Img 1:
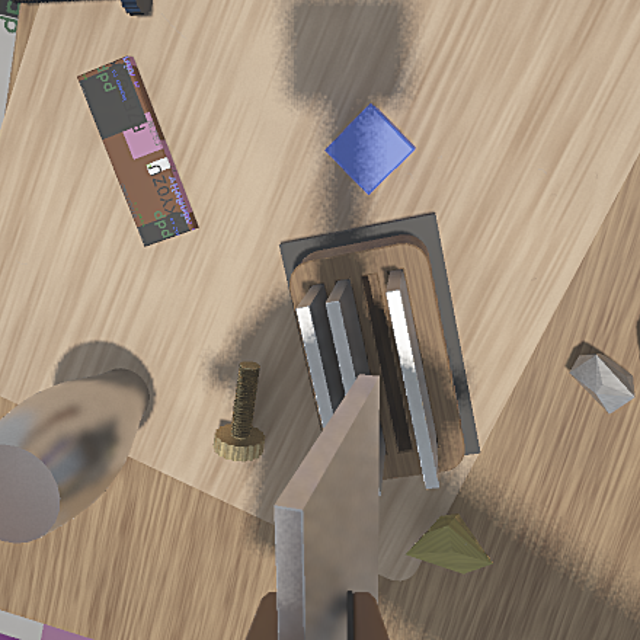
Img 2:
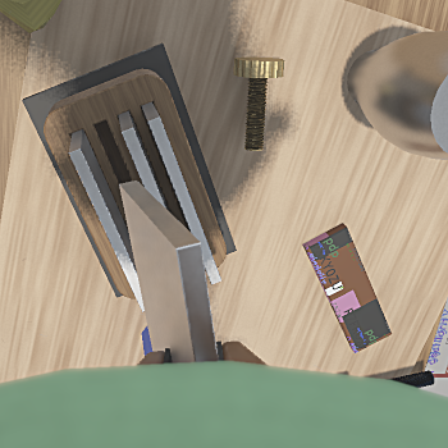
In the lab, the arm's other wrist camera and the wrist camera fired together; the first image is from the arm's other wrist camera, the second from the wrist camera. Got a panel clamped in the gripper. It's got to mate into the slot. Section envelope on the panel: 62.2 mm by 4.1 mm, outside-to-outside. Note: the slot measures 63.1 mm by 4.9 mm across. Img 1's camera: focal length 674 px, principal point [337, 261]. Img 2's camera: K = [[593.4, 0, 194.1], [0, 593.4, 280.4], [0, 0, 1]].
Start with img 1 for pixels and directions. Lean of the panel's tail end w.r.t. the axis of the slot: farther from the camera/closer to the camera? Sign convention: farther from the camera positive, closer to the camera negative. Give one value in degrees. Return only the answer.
3
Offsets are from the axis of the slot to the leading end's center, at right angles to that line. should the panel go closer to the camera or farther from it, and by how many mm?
closer to the camera, 1.5 mm
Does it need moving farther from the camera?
No.
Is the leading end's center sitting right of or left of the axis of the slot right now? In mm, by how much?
0.4 mm right
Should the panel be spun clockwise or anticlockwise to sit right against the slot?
anticlockwise
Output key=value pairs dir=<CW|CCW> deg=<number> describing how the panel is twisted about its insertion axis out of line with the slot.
dir=CW deg=12
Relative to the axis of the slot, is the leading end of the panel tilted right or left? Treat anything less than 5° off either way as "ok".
Right
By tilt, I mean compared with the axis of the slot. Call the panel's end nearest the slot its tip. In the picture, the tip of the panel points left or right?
right
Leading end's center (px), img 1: [369, 514]
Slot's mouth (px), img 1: [387, 365]
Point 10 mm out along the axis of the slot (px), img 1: [386, 375]
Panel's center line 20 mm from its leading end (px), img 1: [344, 577]
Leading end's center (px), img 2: [151, 305]
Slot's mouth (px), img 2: [133, 201]
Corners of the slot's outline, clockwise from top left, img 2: [93, 125], [106, 120], [168, 268], [157, 272]
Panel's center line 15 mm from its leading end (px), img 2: [167, 331]
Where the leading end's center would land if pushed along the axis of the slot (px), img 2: [132, 197]
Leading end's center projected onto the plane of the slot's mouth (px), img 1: [388, 369]
